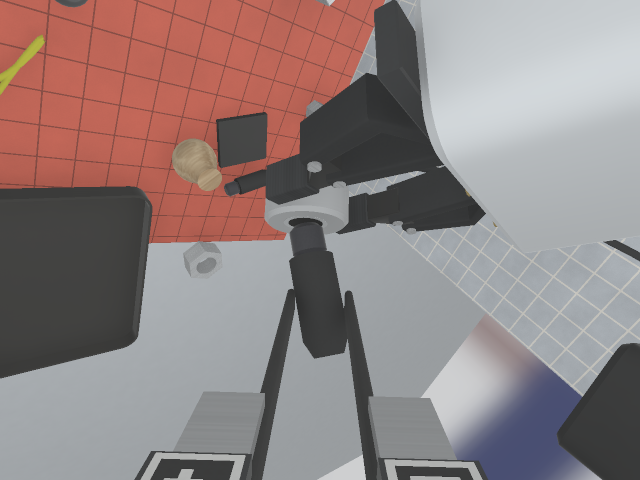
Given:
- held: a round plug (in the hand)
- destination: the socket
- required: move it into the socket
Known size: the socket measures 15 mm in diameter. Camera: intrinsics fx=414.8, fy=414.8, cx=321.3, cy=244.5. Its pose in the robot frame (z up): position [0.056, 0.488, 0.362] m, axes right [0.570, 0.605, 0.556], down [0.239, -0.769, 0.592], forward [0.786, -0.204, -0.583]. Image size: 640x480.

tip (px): [305, 226]
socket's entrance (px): [305, 223]
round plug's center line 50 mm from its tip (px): [327, 344]
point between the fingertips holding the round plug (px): [319, 300]
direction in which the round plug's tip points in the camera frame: [-0.18, -0.95, 0.26]
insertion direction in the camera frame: [0.03, -0.96, 0.27]
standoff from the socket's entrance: 2.1 mm
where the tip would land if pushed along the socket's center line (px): [305, 221]
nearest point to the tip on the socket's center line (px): [305, 227]
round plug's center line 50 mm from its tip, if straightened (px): [300, 346]
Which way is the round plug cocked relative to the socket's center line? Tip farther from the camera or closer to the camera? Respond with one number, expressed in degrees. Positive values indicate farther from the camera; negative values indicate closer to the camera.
0
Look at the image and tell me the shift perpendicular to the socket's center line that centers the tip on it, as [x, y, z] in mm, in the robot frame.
[1.9, -0.9, -0.9]
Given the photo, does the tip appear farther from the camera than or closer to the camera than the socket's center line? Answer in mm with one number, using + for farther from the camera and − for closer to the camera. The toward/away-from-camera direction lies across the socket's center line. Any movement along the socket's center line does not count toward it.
-2.3
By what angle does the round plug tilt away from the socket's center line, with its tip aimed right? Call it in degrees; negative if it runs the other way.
-12
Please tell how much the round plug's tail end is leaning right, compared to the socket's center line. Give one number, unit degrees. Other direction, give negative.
12
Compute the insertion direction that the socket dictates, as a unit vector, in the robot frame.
[0.00, 0.70, -0.71]
